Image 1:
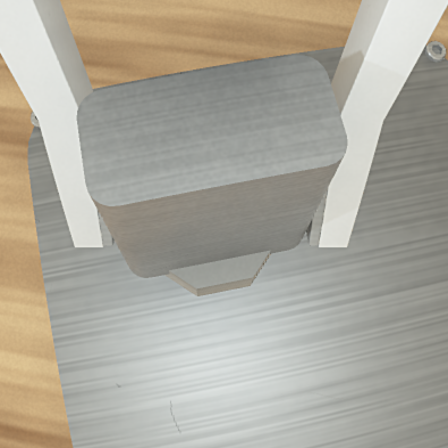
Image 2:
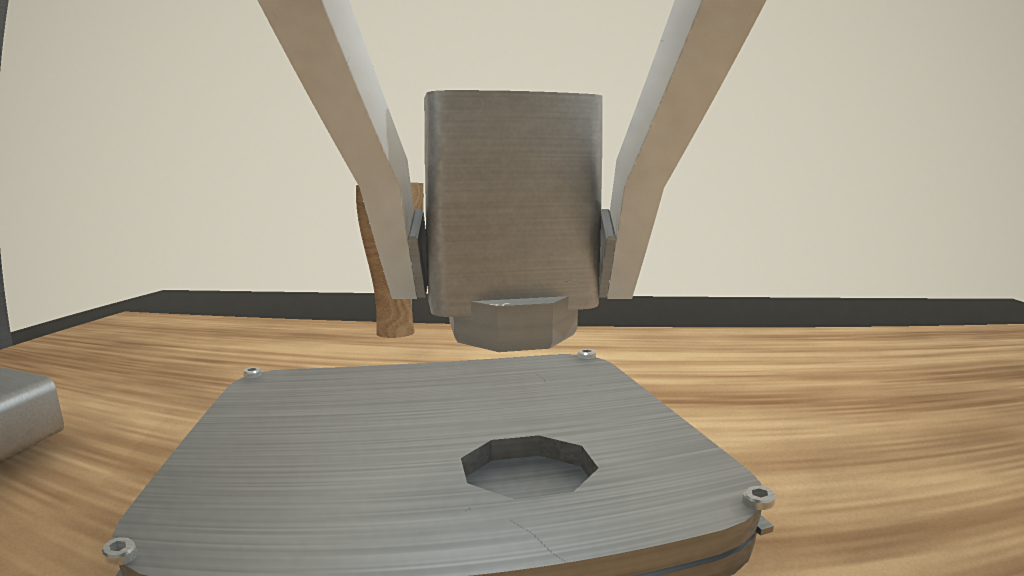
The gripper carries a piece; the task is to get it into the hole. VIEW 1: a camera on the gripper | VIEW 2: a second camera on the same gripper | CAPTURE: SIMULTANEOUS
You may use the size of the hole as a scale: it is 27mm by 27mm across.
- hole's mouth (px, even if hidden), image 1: x=197, y=193
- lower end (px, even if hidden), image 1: x=210, y=231
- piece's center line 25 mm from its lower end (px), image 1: x=211, y=190
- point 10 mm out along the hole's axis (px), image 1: x=197, y=182
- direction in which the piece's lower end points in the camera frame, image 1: [0.00, 0.28, 0.96]
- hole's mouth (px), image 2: x=528, y=463
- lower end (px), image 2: x=511, y=331
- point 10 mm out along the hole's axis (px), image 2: x=528, y=420
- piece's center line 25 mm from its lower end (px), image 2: x=511, y=218
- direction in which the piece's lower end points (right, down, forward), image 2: [0.00, 0.97, 0.24]
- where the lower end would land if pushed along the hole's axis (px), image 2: x=513, y=434
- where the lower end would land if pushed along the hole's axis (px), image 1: x=209, y=252
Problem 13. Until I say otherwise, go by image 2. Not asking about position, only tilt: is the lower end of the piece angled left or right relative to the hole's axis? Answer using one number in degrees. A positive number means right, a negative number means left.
-1
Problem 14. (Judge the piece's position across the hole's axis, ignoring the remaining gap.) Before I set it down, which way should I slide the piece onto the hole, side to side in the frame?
Right
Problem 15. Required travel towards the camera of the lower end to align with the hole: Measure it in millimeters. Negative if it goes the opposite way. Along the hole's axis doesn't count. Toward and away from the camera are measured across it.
15.2
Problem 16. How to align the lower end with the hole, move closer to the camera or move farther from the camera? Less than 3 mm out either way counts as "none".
closer
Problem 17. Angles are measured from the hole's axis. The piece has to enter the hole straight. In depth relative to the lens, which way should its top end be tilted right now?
Away from the lens
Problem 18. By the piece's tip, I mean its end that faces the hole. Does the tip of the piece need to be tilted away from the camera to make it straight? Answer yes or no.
no
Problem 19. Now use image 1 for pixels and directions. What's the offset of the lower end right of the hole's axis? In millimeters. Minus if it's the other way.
3.1
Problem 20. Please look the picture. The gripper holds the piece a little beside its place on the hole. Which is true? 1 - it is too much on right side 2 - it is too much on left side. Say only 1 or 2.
1
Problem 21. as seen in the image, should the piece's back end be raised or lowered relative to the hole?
it should be lowered.
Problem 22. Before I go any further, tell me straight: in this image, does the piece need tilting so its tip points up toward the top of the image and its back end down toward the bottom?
Yes
